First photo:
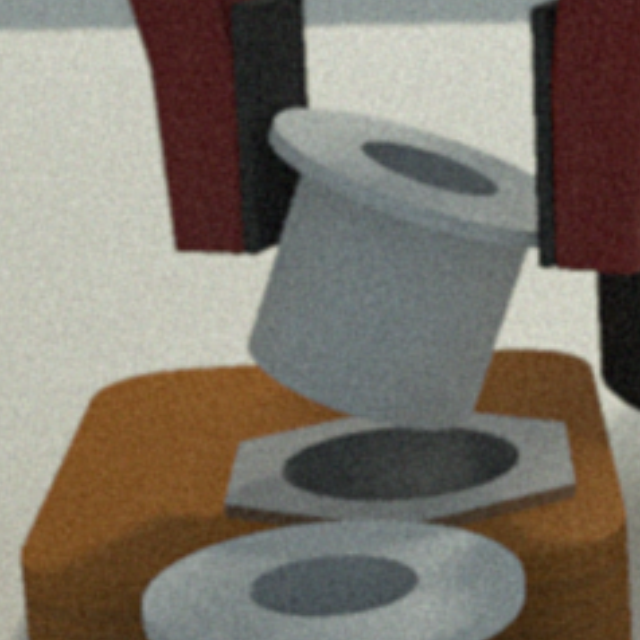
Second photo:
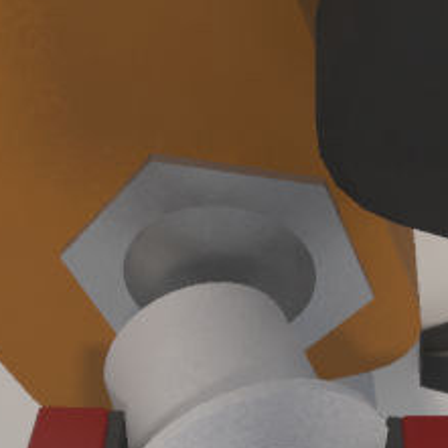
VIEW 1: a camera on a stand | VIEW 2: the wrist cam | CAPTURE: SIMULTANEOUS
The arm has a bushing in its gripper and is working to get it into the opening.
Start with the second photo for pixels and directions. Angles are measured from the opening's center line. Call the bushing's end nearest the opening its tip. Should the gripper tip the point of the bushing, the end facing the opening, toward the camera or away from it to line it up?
Toward the camera

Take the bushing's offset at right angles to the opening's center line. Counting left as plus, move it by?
-2.3 mm

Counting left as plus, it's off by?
2.3 mm

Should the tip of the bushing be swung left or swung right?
It should be swung right.

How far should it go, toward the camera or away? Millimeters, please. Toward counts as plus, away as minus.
+4.8 mm
